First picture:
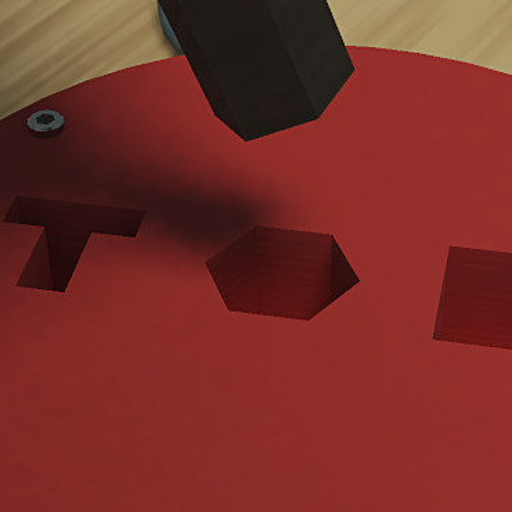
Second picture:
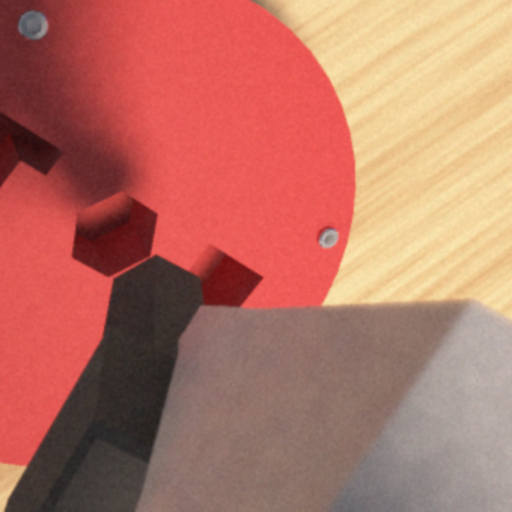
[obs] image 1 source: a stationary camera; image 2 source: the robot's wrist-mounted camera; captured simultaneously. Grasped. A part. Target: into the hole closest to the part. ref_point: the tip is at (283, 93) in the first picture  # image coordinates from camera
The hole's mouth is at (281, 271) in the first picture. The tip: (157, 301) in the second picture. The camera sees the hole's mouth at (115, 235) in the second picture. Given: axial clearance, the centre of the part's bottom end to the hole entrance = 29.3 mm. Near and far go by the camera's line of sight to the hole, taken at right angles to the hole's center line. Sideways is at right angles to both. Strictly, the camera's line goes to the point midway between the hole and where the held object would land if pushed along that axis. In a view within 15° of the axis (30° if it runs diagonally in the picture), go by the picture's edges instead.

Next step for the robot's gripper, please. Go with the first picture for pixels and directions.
Tilt the part's back end 21.6 degrees to the right, pivoting on its tip. Roll it 8.9 degrees clockwise, as seen from its back end. Then push it straight in.
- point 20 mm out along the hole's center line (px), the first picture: (282, 155)
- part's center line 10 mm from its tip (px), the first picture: (255, 29)
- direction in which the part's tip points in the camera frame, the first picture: [0.41, 0.66, 0.63]
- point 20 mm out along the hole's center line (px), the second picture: (140, 279)
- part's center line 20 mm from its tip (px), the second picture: (155, 351)
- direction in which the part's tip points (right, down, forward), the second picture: [-0.01, -0.20, 0.98]
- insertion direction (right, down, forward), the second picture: [-0.34, -0.35, 0.88]
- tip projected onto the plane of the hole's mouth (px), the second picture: (117, 232)
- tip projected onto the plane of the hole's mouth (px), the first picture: (282, 267)

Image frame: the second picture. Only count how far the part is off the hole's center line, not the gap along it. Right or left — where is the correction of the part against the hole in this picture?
Left

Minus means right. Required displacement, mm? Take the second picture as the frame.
0.7 mm
